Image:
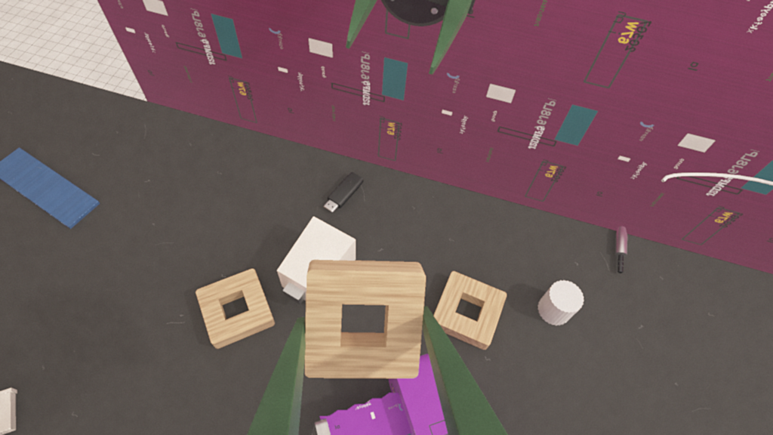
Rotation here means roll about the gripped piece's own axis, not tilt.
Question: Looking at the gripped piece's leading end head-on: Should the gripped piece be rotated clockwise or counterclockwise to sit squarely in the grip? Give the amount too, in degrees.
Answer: clockwise, 7°
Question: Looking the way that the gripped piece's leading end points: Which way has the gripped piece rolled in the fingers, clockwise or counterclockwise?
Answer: clockwise
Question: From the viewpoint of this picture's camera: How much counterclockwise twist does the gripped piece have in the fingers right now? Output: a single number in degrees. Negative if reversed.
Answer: -7
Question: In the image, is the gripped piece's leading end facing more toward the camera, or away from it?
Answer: away
